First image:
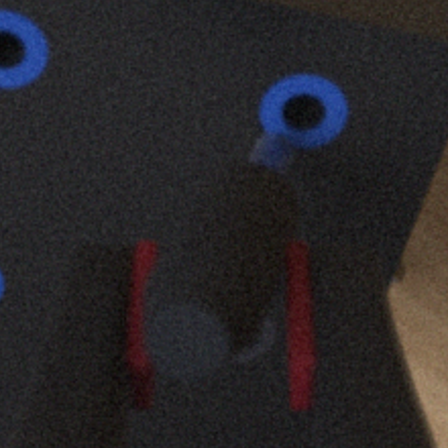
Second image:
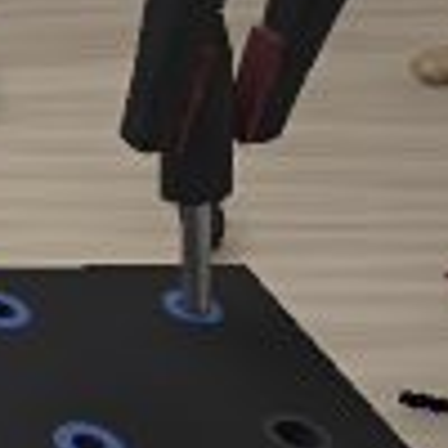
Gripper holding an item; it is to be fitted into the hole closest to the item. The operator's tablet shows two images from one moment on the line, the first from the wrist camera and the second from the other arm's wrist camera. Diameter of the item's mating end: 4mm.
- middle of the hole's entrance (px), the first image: (303,112)
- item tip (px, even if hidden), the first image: (275,148)
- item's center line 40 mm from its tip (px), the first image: (199,313)
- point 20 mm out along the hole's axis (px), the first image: (309,230)
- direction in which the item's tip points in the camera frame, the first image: [0.18, -0.33, 0.93]
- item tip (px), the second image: (196,310)
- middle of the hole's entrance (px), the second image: (192,306)
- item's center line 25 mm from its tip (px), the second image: (194,144)
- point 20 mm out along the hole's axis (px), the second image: (234,187)
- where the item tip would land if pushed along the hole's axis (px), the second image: (192,321)
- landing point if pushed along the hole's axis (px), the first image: (275,138)

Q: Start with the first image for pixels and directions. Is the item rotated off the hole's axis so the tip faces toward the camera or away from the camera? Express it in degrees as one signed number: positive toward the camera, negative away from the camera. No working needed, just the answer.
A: -16

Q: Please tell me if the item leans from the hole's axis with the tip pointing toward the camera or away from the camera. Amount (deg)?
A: away, 16°

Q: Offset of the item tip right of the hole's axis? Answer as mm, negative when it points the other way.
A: -3.1

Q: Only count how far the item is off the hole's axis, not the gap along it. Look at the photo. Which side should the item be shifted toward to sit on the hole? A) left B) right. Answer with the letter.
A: B

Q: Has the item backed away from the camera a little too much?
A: Yes

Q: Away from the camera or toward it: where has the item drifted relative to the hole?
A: Away from it

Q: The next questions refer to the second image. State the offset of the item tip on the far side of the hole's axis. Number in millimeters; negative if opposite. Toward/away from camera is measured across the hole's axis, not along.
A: -4.4

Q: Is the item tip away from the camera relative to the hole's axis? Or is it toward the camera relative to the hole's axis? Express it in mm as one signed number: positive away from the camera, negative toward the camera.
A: -4.4
